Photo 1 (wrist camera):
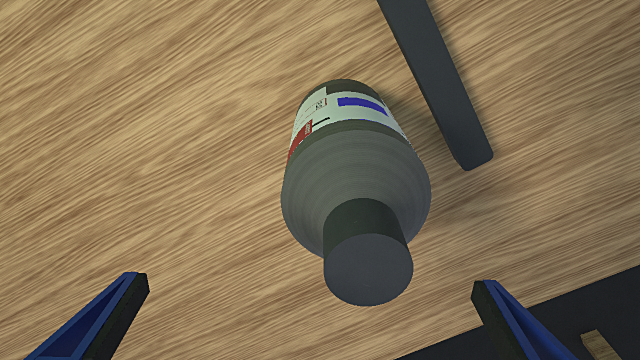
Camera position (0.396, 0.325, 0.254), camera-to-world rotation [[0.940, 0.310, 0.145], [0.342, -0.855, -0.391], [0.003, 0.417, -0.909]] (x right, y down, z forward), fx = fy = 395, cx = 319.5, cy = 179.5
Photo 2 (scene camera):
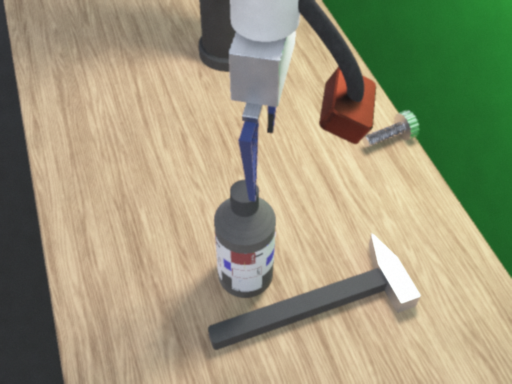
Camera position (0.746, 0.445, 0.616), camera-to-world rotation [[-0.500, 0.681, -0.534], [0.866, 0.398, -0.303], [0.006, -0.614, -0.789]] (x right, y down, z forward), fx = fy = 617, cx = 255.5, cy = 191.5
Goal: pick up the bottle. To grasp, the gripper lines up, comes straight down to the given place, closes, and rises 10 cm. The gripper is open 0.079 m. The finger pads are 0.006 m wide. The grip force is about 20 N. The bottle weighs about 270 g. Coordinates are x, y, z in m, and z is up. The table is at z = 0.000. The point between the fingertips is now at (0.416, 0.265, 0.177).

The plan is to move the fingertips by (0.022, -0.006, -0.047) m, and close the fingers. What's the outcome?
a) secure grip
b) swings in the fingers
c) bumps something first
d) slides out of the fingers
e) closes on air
a

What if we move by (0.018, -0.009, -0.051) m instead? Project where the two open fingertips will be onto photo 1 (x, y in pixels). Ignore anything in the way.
(247, 224) and (455, 229)

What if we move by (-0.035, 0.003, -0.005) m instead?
(14, 220) and (343, 228)

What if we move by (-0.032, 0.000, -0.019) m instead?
(60, 204) and (346, 211)
